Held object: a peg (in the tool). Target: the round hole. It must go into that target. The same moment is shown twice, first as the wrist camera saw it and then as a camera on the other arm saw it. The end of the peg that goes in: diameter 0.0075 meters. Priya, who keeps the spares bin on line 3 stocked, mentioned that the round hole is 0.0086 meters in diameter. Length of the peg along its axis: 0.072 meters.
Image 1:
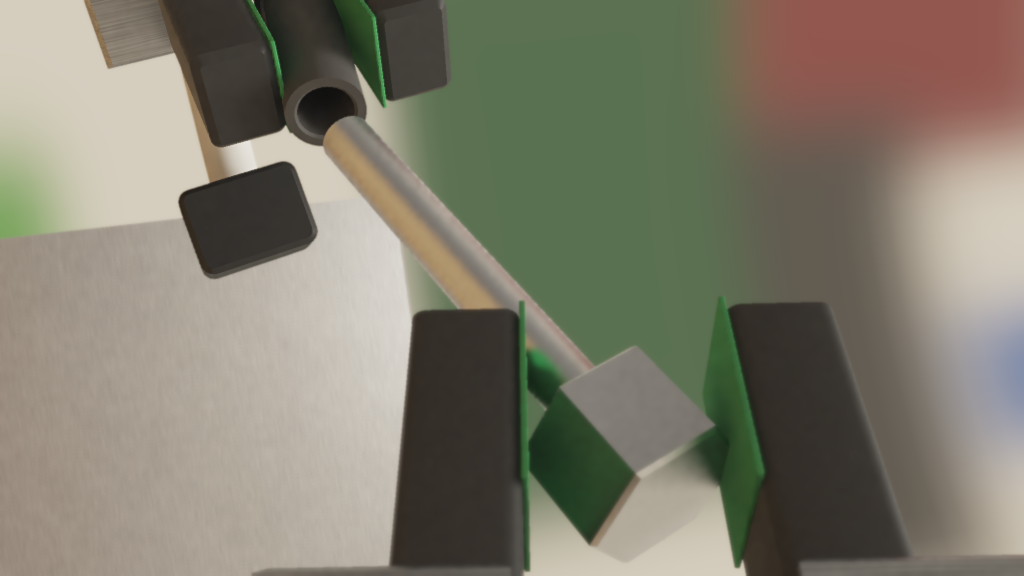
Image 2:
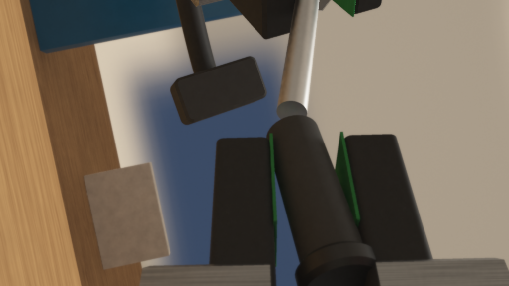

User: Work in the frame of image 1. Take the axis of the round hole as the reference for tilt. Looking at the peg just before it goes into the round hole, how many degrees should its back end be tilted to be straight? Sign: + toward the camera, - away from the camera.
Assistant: +2.9°
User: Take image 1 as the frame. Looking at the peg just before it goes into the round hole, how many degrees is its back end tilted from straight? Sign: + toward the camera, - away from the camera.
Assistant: -2.9°
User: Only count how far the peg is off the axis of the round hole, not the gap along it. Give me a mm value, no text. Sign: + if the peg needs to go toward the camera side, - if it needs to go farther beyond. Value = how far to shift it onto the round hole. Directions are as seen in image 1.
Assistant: -0.8
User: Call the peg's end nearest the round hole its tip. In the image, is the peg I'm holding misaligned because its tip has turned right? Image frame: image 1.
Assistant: No
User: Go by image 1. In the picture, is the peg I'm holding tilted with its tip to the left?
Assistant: Yes
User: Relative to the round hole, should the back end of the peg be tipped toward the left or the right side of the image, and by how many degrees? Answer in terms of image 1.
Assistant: Toward the left side, 18.3 degrees
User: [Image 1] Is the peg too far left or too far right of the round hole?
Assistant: right
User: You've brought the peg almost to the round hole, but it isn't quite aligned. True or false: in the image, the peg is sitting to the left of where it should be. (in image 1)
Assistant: False
